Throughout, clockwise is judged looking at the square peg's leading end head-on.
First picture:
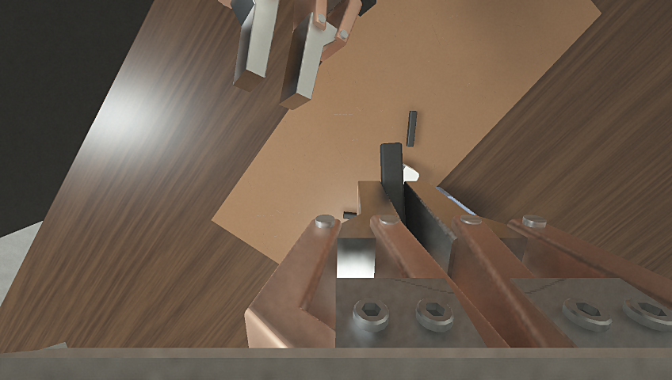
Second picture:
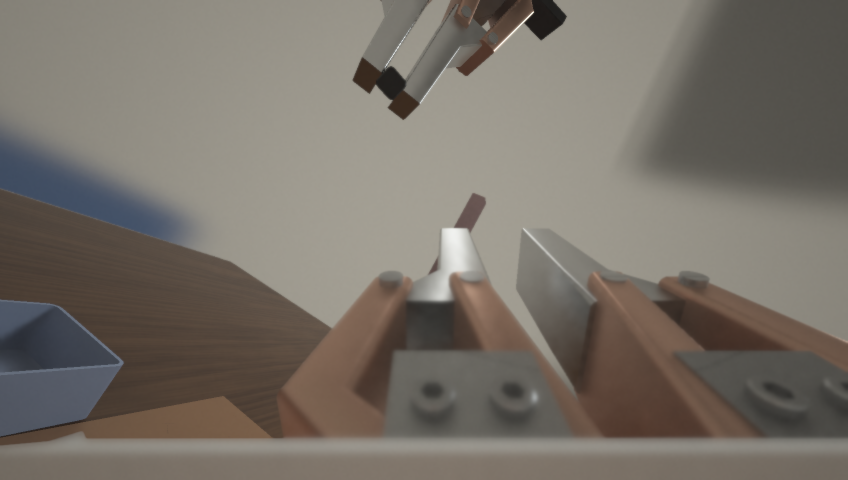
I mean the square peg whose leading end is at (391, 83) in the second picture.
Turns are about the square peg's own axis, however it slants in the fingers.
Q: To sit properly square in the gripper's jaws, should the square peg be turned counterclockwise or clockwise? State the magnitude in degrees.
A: Counterclockwise, 10°
